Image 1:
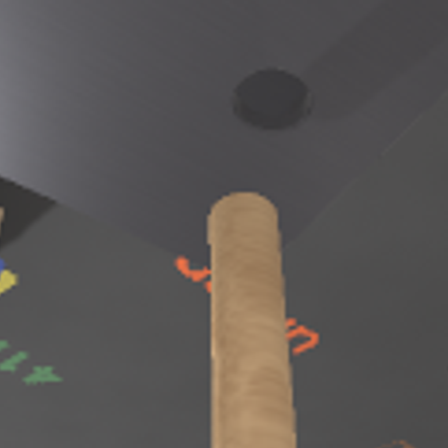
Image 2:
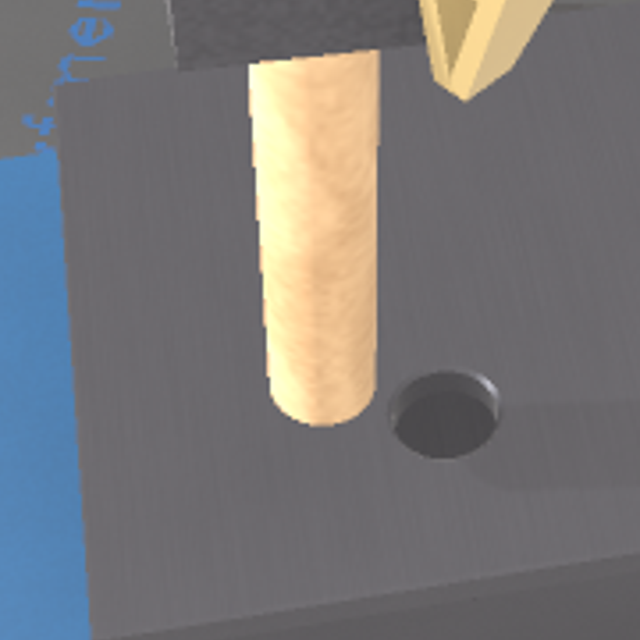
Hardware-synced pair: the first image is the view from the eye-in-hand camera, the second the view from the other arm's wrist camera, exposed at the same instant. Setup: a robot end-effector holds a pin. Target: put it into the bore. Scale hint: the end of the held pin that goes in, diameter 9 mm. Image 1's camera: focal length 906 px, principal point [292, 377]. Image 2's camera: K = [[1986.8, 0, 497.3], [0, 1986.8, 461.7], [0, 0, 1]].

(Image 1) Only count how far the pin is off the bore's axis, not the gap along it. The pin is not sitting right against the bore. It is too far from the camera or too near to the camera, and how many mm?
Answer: Too far from the camera, by 10 mm.
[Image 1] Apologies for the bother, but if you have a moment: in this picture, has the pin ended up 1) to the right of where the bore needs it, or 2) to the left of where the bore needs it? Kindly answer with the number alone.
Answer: 2
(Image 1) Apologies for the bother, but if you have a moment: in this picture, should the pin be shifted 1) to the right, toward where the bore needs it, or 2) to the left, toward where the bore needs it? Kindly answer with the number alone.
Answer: 1
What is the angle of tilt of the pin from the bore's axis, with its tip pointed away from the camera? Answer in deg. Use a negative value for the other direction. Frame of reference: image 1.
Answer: 3.0
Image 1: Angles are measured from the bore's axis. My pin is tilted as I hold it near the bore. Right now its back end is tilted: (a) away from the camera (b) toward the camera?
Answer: b
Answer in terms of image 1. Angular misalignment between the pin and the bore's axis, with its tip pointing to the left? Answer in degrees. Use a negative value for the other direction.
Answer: 3.5
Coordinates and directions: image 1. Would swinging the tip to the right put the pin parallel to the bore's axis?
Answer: Yes
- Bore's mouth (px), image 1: [272, 102]
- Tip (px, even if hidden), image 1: [243, 215]
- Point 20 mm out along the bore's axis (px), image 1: [270, 212]
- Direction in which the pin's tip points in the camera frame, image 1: [-0.07, -0.79, 0.61]
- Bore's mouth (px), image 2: [444, 412]
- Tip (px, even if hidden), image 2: [322, 386]
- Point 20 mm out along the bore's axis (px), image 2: [433, 271]
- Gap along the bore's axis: 10 mm
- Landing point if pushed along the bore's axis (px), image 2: [333, 454]
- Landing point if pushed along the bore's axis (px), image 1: [245, 161]
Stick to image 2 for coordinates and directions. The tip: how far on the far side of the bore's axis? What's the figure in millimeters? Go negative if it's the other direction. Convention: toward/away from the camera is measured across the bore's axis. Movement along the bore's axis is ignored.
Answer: -3
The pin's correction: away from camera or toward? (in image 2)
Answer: Away from the camera.
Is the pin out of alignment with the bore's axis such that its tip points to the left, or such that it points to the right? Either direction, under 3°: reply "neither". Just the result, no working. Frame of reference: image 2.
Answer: Left
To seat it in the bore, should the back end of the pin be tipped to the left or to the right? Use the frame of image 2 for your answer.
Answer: left
